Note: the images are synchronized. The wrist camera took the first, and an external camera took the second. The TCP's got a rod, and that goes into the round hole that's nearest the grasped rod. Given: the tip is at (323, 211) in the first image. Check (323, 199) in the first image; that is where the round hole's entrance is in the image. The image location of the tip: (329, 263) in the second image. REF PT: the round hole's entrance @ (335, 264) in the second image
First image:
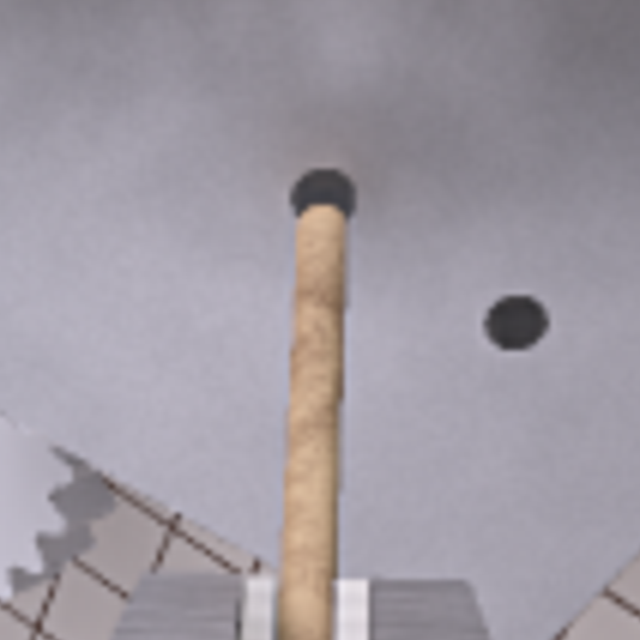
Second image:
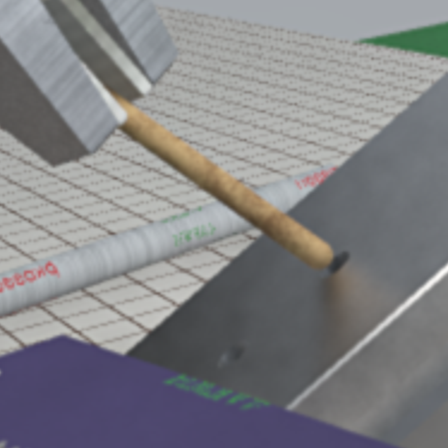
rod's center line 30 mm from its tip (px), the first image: (309, 542)
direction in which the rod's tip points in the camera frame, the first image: [0.04, -0.89, 0.45]
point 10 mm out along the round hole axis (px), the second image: (291, 213)
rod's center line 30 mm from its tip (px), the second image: (159, 141)
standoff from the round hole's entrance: 0.4 mm
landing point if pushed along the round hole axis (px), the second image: (331, 265)
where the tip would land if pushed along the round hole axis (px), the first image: (323, 209)

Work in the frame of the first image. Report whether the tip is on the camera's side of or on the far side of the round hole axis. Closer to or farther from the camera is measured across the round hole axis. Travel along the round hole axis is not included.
far side

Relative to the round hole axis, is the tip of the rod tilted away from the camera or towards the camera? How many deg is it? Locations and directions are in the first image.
towards, 25°

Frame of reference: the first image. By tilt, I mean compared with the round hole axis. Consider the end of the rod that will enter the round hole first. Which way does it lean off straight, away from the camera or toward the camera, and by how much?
Toward the camera, 25°

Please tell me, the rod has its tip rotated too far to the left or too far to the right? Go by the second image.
Too far to the right.

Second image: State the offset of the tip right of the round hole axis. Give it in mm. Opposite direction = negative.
-0.5
